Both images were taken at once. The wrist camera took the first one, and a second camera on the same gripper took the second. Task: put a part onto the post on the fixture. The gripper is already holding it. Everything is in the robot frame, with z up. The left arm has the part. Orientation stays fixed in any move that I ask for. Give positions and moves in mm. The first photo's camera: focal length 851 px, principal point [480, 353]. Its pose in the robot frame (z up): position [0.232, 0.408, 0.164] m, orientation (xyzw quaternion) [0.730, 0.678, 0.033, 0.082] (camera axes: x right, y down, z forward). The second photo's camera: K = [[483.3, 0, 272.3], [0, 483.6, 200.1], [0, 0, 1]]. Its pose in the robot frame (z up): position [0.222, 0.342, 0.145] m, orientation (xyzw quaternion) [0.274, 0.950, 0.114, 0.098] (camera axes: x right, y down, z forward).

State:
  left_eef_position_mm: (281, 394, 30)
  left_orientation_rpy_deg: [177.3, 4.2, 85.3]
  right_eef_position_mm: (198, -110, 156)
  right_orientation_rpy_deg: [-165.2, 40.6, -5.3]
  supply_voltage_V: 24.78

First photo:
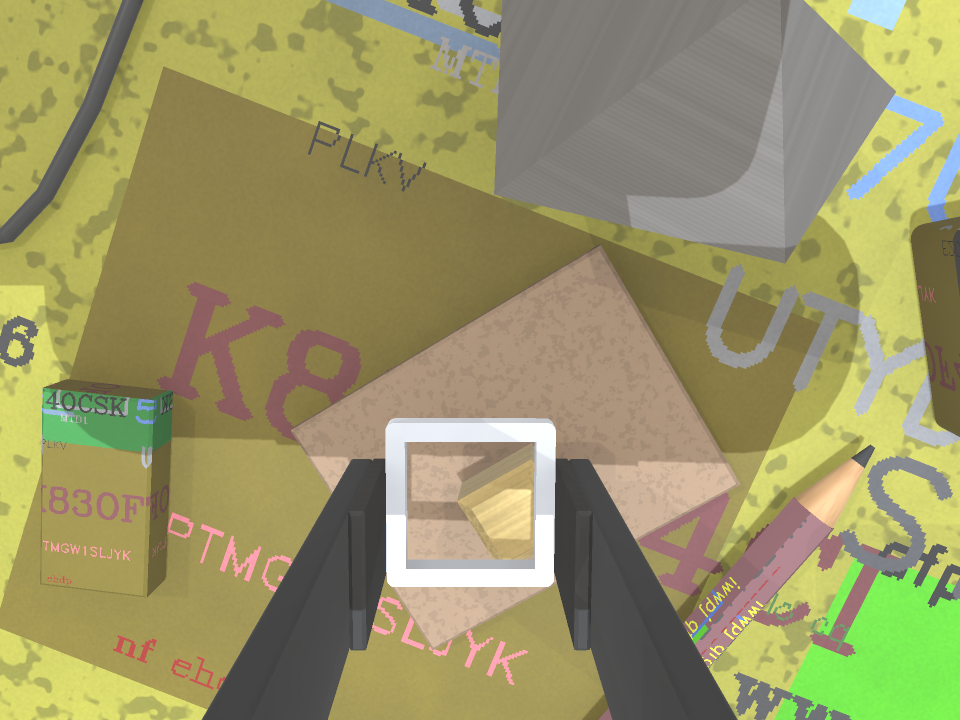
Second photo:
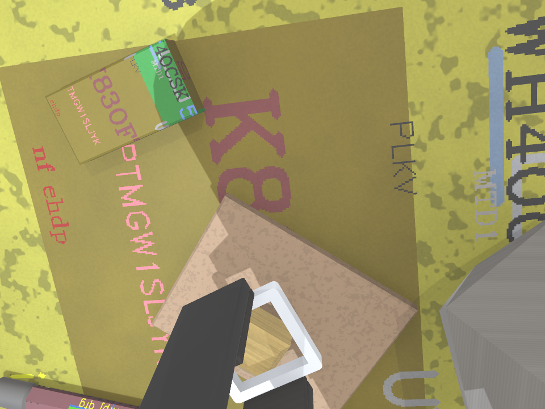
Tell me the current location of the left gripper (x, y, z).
(281, 394, 30)
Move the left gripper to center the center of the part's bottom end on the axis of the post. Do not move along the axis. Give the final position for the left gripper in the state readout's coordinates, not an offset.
(288, 401, 30)
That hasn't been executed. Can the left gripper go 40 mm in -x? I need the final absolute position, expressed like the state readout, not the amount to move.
(241, 394, 30)
